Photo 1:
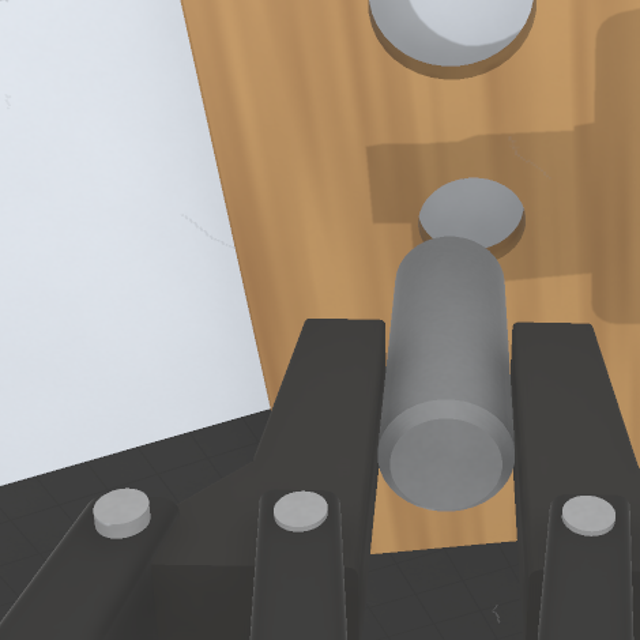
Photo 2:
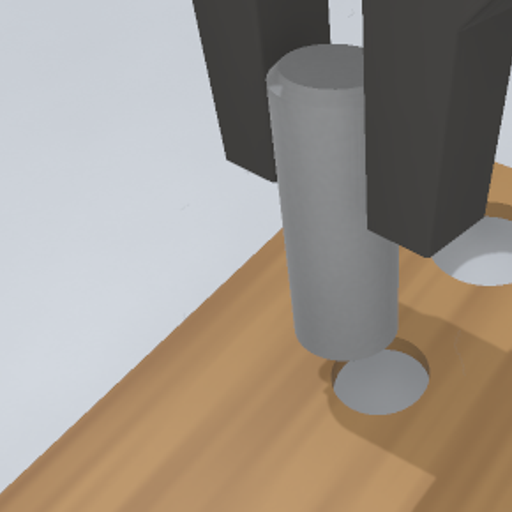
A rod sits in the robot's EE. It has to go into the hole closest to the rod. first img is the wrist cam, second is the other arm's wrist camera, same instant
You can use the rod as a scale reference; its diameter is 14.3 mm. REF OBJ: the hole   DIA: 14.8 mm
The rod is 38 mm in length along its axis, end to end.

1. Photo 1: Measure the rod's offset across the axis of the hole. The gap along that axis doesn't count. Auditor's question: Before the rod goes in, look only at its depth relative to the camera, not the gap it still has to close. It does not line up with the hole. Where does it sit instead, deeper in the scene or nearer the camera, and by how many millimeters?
Deeper in the scene, 2.0 mm

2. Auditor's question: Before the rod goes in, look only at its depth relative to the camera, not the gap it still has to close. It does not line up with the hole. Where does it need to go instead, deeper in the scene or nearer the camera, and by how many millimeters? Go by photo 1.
Nearer the camera, 2.0 mm

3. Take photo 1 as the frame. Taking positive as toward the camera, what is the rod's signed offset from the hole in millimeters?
-2.0 mm

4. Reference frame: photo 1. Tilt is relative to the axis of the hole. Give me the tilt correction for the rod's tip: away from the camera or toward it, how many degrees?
Toward the camera, 8.7°

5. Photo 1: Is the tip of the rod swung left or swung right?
It's swung right.

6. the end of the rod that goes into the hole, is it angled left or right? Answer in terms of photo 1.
right

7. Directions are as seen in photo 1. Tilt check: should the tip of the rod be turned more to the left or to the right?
left

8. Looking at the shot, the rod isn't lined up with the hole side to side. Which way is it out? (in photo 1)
Left

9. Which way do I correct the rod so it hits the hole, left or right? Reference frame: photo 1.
right

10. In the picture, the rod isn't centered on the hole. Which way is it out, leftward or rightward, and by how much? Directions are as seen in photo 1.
Leftward, 3.5 mm
